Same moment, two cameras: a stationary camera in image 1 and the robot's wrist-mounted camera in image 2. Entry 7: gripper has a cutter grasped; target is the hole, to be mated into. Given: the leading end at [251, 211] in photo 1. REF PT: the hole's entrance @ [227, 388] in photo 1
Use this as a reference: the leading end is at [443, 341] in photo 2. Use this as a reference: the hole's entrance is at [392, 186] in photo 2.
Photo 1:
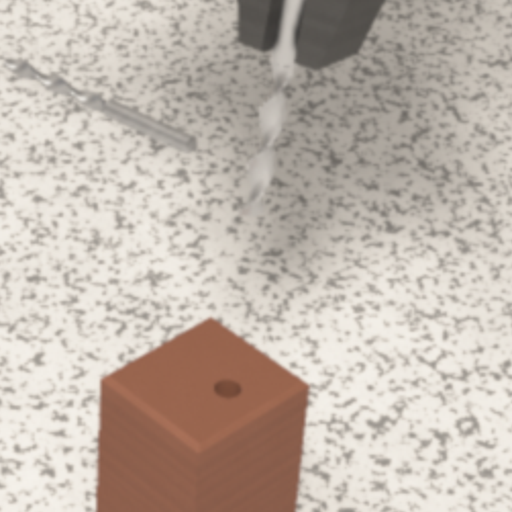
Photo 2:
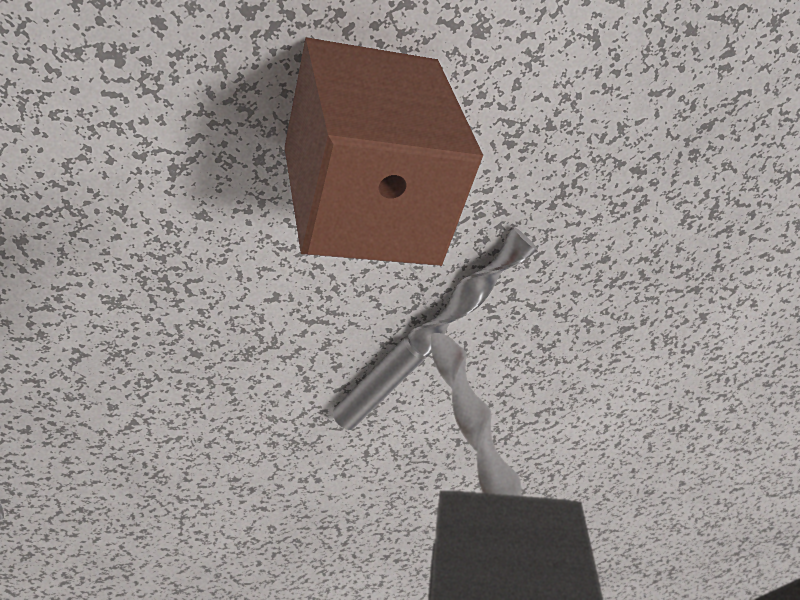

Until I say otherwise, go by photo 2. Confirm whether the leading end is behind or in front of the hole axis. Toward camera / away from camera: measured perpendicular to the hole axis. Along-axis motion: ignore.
In front
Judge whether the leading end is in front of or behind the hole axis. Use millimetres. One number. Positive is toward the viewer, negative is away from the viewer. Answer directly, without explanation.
+2
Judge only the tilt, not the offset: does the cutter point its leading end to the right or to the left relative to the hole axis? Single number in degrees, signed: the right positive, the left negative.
-3
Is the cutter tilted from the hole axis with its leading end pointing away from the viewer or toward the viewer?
Away
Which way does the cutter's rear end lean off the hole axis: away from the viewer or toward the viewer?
Toward
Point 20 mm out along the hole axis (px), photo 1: [234, 300]
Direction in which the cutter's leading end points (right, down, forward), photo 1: [-0.10, 0.77, 0.63]
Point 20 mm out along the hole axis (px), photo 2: [415, 260]
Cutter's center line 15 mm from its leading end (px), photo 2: [473, 416]
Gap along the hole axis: 40 mm
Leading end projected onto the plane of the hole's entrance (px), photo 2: [392, 178]
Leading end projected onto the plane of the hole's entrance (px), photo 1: [235, 392]
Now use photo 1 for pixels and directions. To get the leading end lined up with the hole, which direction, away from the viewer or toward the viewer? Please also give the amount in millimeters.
1 mm away
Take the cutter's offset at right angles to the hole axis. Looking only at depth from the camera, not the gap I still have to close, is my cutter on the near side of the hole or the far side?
It's on the near side.
